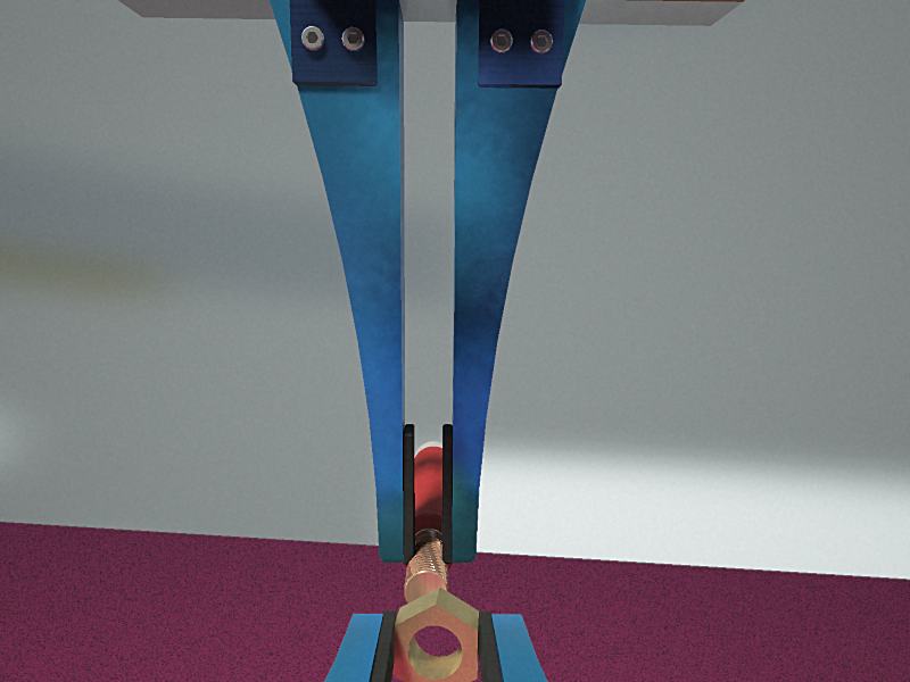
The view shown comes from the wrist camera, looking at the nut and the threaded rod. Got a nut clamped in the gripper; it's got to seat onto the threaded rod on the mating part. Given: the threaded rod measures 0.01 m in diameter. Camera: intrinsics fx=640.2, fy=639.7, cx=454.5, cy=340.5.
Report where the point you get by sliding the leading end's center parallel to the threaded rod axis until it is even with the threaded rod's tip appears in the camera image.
(439, 605)
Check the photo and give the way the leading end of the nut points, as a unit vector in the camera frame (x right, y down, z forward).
[0.07, -0.02, 1.00]
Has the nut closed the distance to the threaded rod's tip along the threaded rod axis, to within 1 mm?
no
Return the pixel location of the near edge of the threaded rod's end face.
(426, 571)
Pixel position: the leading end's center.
(439, 631)
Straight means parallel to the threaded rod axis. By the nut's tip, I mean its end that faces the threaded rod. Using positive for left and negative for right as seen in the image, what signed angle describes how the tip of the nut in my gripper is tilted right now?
-5.1°
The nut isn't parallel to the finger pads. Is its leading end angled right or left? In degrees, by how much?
right, 5.1°
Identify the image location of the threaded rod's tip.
(426, 592)
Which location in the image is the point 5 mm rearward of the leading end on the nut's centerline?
(436, 643)
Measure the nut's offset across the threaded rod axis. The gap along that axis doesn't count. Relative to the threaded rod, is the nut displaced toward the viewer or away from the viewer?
Away from the viewer
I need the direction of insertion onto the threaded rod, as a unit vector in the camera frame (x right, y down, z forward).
[-0.02, -0.03, 1.00]
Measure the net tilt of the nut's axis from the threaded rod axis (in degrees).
5.1°
